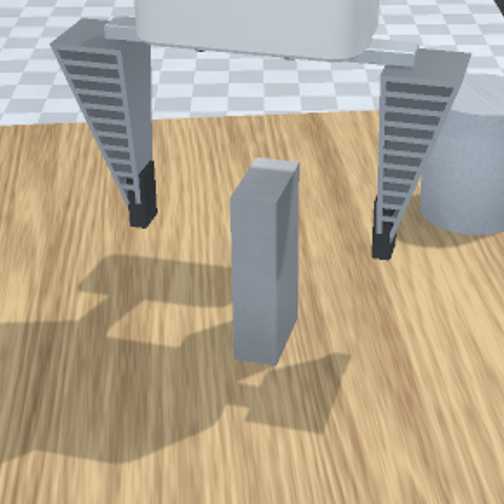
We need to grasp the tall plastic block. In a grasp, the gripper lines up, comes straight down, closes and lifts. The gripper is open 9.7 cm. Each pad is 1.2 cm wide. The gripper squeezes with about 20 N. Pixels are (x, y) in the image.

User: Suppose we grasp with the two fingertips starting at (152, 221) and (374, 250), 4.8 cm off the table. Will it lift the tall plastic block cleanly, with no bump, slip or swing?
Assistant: Yes
